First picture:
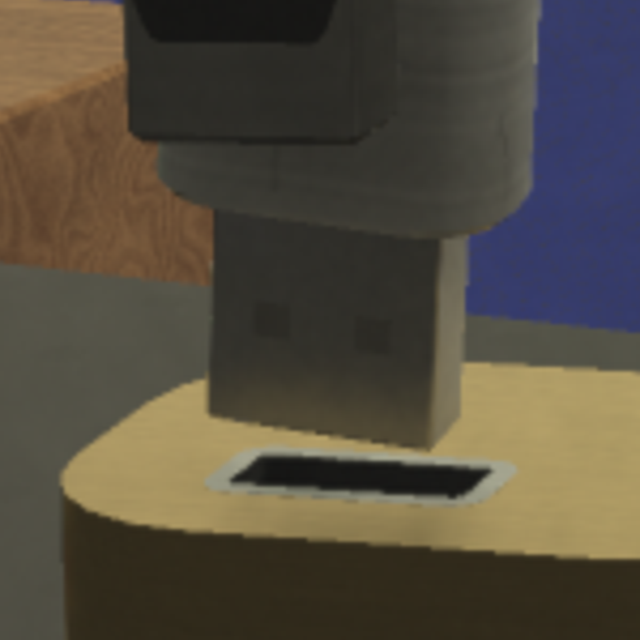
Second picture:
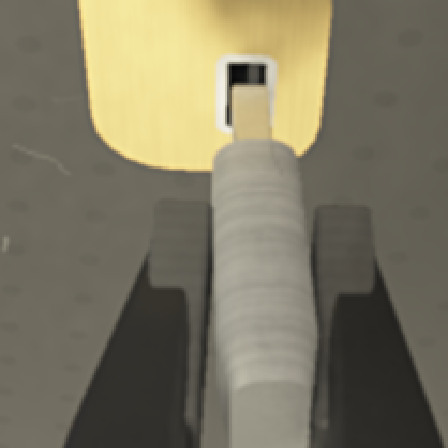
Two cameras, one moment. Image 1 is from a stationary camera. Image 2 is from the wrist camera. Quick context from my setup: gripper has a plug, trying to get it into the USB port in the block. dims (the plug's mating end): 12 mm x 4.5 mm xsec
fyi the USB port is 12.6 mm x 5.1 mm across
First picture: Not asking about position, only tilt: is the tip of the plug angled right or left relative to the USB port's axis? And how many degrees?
Left, 3 degrees
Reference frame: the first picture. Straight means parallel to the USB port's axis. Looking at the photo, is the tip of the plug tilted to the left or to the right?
To the left.
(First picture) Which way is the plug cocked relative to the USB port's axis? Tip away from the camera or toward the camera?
Away
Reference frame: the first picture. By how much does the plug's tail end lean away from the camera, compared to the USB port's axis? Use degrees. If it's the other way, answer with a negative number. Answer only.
-6
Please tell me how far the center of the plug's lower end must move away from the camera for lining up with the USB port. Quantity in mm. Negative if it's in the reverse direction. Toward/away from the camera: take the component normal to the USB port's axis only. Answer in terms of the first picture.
0.1
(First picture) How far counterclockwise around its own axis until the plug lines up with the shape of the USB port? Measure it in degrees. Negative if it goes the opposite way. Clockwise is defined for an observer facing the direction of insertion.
-1
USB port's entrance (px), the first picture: (361, 476)
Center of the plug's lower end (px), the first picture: (333, 419)
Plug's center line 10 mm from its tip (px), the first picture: (341, 230)
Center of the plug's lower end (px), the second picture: (249, 119)
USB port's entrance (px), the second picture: (245, 95)
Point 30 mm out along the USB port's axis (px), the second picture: (235, 301)
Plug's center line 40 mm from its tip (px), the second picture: (268, 402)
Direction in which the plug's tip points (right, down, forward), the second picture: [-0.06, -0.61, 0.79]
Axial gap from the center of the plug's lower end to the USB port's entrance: 3.0 mm
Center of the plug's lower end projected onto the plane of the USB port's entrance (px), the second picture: (250, 102)
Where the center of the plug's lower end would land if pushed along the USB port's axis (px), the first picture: (334, 478)
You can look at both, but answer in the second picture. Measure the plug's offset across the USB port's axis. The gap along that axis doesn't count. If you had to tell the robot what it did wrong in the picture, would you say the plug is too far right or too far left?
I'd say it's too far right.
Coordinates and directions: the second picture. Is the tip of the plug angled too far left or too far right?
Too far left
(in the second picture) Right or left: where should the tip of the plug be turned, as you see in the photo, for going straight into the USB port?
right
